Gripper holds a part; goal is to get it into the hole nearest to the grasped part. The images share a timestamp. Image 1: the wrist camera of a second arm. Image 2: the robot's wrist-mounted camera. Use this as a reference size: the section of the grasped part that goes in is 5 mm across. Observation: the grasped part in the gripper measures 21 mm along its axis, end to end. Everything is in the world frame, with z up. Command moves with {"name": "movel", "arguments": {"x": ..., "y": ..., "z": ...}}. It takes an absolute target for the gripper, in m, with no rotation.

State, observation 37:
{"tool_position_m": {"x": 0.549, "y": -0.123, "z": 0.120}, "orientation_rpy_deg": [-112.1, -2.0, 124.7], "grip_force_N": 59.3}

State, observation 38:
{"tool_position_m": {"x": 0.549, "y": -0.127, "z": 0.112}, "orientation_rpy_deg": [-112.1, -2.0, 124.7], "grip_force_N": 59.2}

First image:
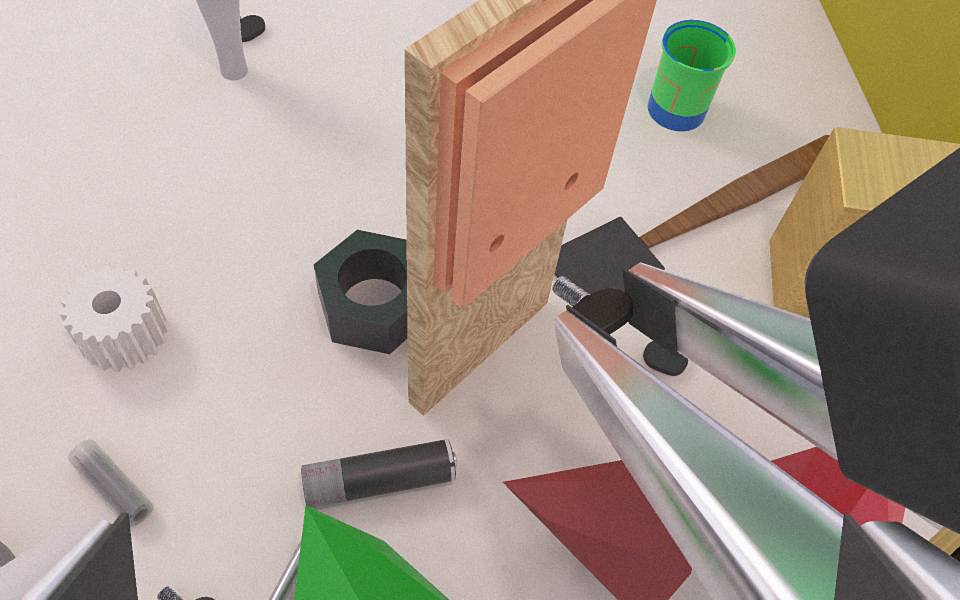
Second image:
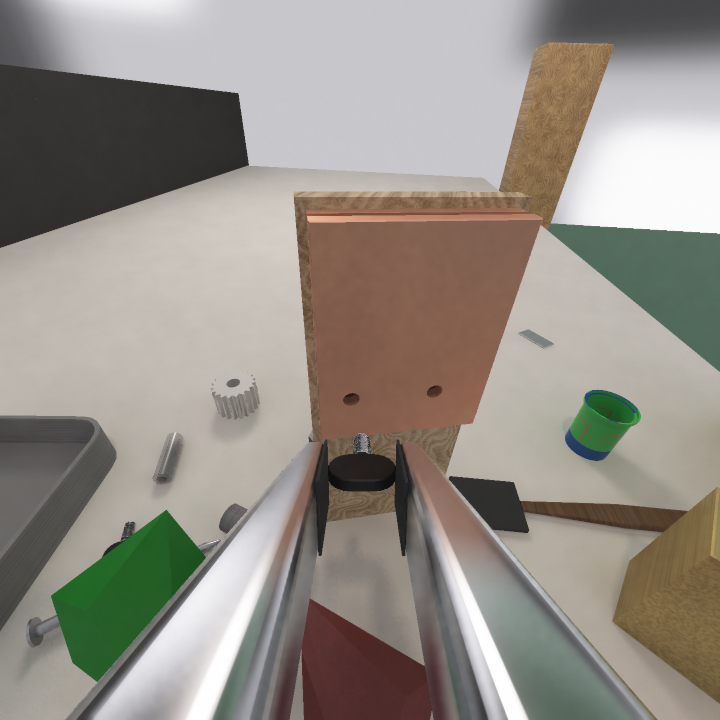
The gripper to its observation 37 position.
{"name": "movel", "arguments": {"x": 0.549, "y": -0.123, "z": 0.120}}
